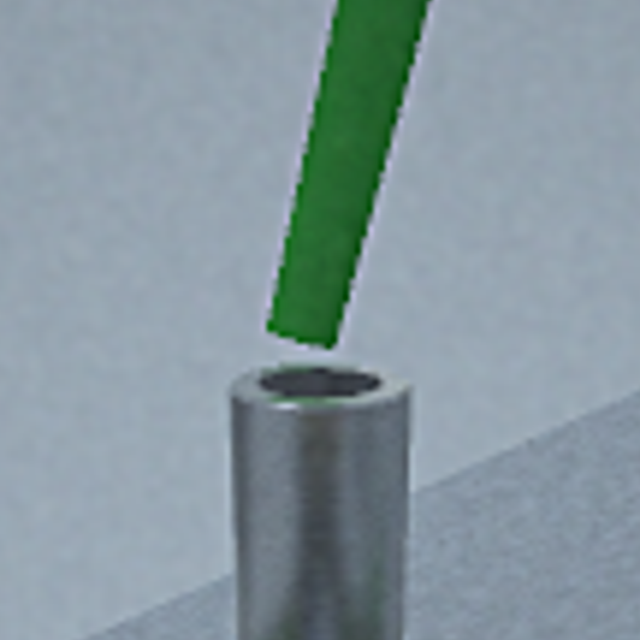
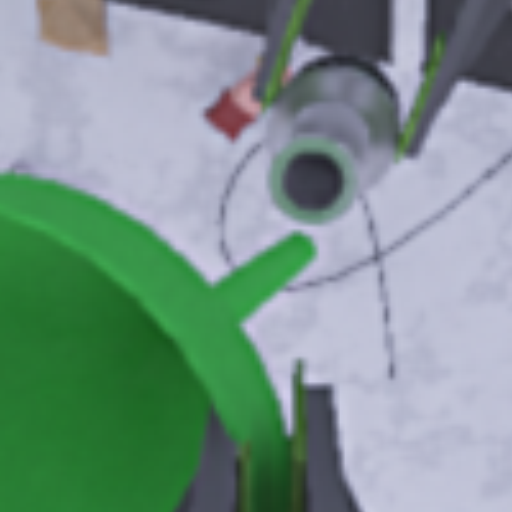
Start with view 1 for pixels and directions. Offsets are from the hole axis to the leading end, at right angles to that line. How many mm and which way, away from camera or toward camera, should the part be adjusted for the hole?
12 mm toward the camera.
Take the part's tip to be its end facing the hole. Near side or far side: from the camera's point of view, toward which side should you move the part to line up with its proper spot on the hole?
Near side
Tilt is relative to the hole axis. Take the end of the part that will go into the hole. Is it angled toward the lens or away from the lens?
Toward the lens
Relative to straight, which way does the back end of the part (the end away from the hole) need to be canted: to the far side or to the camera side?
Camera side
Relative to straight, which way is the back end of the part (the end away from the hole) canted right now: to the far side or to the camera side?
Far side
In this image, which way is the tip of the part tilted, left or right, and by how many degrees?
Left, 14 degrees
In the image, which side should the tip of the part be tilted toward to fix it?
Right
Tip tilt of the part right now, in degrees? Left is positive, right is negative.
+14°
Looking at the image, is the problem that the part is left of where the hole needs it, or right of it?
It's left of it.
